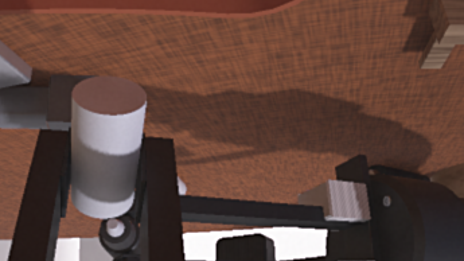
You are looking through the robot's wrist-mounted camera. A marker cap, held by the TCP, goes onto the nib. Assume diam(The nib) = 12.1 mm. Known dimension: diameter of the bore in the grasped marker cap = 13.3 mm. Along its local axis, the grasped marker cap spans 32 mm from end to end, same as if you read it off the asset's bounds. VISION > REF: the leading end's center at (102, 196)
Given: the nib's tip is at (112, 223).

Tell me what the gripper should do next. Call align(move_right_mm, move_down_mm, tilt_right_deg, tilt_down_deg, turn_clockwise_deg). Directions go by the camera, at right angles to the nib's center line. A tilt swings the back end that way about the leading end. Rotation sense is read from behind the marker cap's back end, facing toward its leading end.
align(-1.8, 0.5, -11, 29, 0)
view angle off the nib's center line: 16°
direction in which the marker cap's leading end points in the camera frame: [-0.07, 0.76, 0.65]
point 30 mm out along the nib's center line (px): (95, 198)
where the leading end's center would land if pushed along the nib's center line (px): (117, 222)
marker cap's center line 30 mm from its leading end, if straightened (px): (77, 155)
